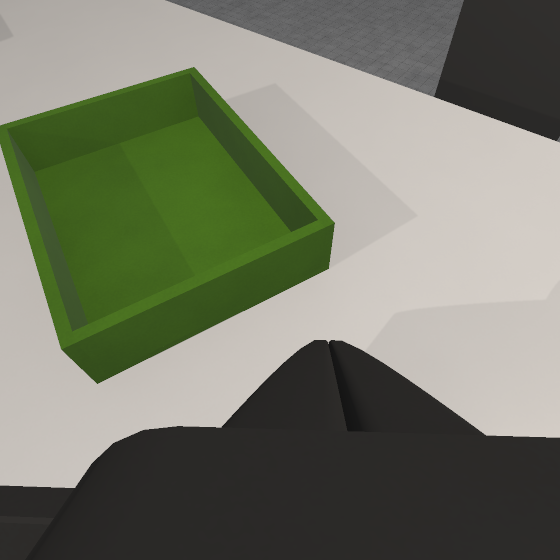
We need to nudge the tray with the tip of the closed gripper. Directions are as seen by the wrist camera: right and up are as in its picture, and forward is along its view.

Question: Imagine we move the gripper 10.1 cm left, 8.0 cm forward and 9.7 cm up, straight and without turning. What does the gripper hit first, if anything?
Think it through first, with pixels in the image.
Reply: Path of the gripper's tip: [327, 360] to [101, 128]
Height above the table: 1.5 cm to 0.7 cm
After 3.1 cm, a finger hits the tray at [249, 275].
Answer: The tray
